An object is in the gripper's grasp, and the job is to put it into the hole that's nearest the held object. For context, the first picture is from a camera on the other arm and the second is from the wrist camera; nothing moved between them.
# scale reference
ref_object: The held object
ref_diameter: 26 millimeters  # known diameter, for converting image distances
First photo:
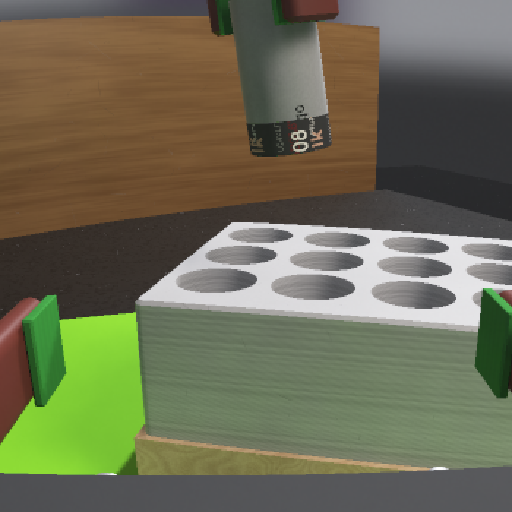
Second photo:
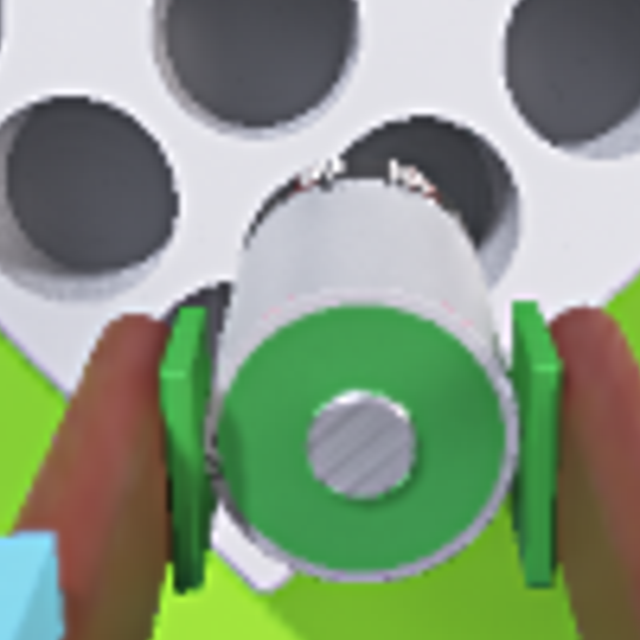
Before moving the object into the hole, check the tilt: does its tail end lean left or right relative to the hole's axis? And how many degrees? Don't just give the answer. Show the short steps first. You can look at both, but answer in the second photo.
Tip at [358, 275]
50 mm back along its center line: [361, 442]
If it were straight, that would be at [390, 361]
The difference has a component of 28.6 px left
At about 12.36 px/mm, that's 28.6 / 12.36 = 2.3 mm
Its tail end leans asin(2.3 / 50) = 3° that way, so its tip points right
Answer: Left, 3°

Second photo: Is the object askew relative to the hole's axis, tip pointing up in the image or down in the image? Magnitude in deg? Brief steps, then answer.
Tip at [358, 275]
50 mm back along its center line: [361, 442]
If it were straight, that would be at [390, 361]
The difference has a component of 81.7 px down in the image
At about 12.11 px/mm, that's 81.7 / 12.11 = 6.7 mm
Its tail end leans asin(6.7 / 50) = 8° that way, so its tip points up in the image
Answer: Up, 8°

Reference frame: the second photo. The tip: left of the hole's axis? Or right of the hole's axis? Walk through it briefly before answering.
Tip at [358, 275], hole at [420, 220]
Gap along the axis ≈ 43.7 mm
Pushed straight in, it lands at [342, 229]
Its miss has a component of 78.3 px left
Scale that way ≈ 7.41 px/mm
Offset = 78.3 / 7.41 = 10.6 mm
Answer: Left
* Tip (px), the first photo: [291, 149]
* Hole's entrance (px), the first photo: [312, 286]
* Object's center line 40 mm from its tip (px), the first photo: [274, 25]
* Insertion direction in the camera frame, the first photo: [0.00, 0.92, 0.40]
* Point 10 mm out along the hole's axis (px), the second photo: [427, 228]
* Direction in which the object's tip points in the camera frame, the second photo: [0.00, -0.37, 0.93]
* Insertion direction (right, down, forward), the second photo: [-0.05, -0.24, 0.97]
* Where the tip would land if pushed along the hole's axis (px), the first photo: [290, 279]

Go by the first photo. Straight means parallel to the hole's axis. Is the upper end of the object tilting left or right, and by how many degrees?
Left, 8 degrees

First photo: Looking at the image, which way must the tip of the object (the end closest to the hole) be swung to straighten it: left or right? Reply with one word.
left

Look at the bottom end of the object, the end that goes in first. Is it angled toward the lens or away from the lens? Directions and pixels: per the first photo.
away
